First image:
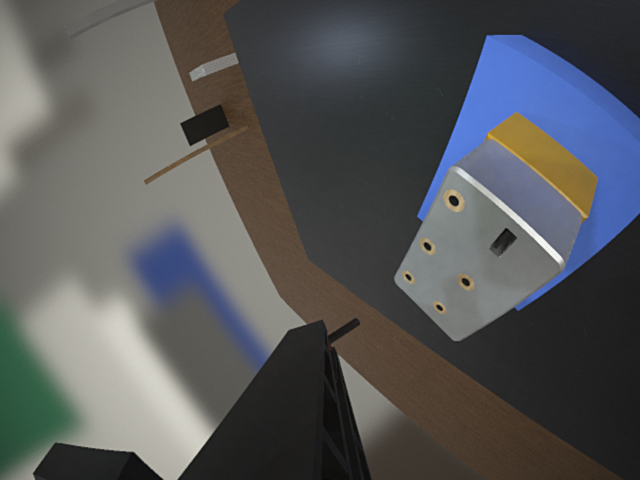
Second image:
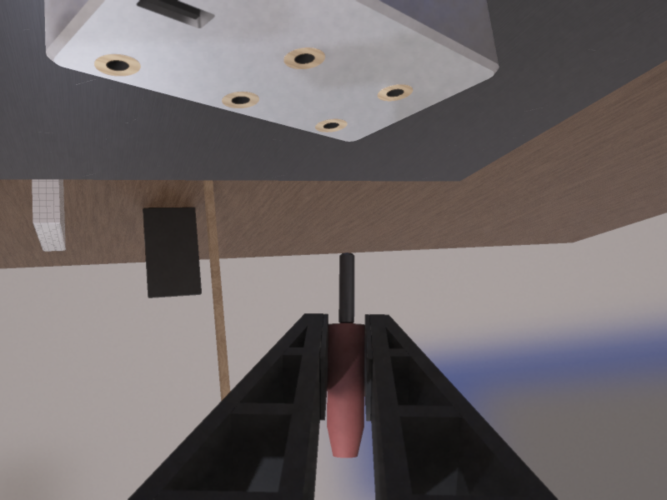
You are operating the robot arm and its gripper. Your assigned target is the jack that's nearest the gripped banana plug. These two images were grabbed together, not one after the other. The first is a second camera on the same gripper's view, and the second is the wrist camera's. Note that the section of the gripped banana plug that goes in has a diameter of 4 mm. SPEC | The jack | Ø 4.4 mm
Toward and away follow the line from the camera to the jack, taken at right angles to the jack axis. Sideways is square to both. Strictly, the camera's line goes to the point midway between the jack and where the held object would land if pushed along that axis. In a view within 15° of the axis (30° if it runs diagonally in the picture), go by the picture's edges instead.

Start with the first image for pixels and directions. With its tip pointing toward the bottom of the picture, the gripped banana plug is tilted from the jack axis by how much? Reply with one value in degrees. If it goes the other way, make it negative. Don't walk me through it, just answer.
6
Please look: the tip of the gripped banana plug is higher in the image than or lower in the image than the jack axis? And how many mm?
higher, 0.4 mm
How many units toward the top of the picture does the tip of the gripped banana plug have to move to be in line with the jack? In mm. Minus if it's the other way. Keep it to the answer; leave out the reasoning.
-0.4
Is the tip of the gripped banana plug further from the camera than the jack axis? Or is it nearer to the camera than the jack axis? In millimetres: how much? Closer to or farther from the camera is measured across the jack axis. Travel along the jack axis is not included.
further, 0.6 mm
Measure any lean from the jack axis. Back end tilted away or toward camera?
toward
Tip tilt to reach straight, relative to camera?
4° toward the camera.
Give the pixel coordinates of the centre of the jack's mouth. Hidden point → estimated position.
(408, 277)
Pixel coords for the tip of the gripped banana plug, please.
(358, 320)
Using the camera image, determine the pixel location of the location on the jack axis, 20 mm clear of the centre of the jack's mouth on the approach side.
(381, 301)
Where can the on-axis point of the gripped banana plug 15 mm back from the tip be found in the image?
(331, 338)
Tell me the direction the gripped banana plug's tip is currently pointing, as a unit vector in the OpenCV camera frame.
[0.82, -0.42, 0.39]
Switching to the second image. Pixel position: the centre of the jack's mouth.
(331, 125)
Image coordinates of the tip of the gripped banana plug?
(347, 253)
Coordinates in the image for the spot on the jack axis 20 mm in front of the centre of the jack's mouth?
(340, 197)
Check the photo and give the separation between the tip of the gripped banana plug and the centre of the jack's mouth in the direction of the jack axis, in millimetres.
34.7 mm
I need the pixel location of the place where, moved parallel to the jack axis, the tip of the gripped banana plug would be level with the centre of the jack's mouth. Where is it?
(331, 126)
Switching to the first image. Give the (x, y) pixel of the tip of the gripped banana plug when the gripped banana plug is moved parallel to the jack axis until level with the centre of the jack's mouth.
(407, 277)
